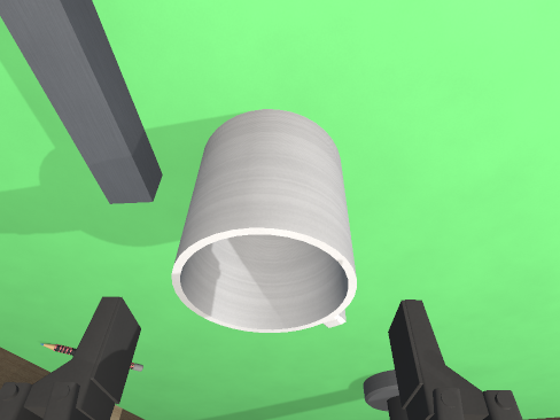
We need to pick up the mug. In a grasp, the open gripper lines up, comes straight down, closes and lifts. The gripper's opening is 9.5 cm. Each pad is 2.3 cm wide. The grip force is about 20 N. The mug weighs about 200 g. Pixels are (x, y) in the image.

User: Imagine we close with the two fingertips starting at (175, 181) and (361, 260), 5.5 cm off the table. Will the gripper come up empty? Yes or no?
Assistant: No
